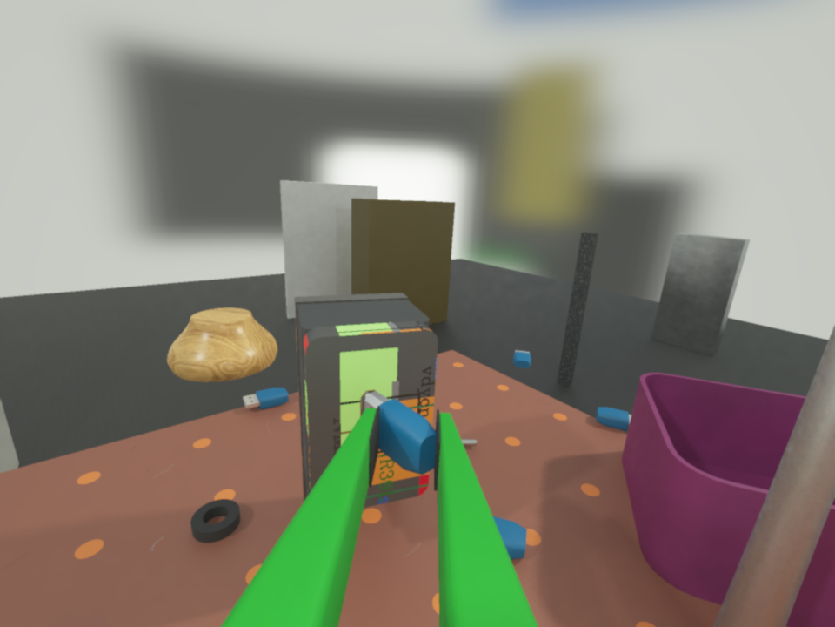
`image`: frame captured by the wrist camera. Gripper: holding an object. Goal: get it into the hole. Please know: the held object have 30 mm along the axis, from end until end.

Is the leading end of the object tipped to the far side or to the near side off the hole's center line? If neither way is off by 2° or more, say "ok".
Near side
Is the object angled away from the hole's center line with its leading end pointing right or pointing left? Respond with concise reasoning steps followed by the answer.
Leading end at (369, 410)
20 mm back along its center line: (407, 438)
If it were straight, that would be at (384, 445)
The difference has a component of 24.3 px right
At about 3.38 px/mm, that's 24.3 / 3.38 = 7.2 mm
Its rear end leans asin(7.2 / 20) = 21° that way, so its leading end points left
=> Left
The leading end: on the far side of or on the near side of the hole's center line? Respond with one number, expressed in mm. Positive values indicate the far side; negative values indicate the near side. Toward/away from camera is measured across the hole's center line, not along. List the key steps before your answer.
Leading end at (369, 410), hole at (367, 409)
Gap along the axis ≈ 9.2 mm
Pushed straight in, it lands at (364, 397)
Its miss has a component of 11.7 px to the near side
Scale that way ≈ 2.36 px/mm
Offset = 11.7 / 2.36 = 5.0 mm
=> -5.0
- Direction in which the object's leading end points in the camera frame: [-0.66, -0.25, 0.71]
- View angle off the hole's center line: 33°
